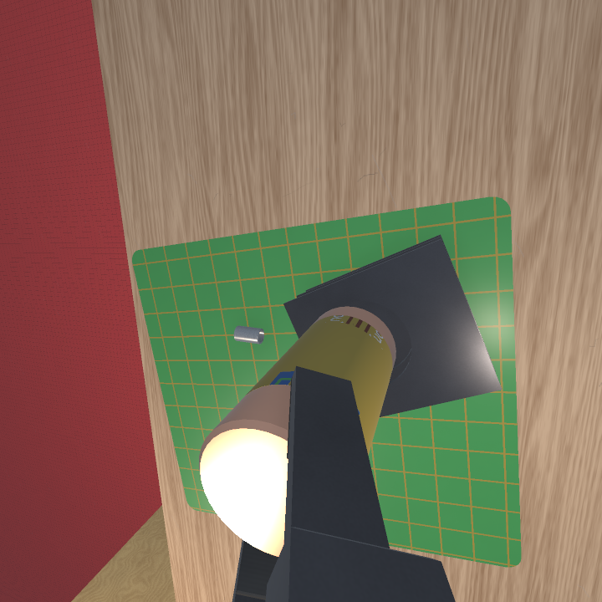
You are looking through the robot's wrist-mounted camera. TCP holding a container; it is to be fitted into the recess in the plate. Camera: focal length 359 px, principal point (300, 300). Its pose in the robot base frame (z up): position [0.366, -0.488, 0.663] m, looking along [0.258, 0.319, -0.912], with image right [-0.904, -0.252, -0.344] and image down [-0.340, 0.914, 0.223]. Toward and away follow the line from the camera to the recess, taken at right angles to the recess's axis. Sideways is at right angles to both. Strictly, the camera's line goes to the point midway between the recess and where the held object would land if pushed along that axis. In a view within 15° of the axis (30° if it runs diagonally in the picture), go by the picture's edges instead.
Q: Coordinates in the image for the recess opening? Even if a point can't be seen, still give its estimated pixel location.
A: (363, 345)
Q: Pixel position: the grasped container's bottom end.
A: (351, 347)
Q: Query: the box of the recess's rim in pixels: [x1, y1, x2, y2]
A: [319, 300, 411, 388]
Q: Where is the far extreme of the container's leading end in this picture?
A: (334, 377)
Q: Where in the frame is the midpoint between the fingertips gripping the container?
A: (295, 444)
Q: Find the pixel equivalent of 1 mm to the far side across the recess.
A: 1.4
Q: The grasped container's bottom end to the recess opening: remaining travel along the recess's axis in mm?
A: 10 mm
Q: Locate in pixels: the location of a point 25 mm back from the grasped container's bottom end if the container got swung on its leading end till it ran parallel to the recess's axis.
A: (342, 362)
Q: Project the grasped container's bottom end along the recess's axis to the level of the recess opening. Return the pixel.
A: (354, 342)
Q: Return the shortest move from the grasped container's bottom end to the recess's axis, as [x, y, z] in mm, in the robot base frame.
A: [-6.2, 0.1, 0.0]
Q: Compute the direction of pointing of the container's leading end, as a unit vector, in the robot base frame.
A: [0.00, -0.07, -1.00]
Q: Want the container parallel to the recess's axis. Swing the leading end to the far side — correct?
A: Yes
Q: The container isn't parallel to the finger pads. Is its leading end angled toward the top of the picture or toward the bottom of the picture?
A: Up
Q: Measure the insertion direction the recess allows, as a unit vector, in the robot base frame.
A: [0.00, 0.00, -1.00]
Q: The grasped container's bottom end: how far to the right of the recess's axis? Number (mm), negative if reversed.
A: -6
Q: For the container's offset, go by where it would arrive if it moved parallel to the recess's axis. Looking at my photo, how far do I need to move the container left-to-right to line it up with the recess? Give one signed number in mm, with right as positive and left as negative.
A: +6 mm
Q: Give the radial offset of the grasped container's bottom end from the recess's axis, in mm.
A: 6
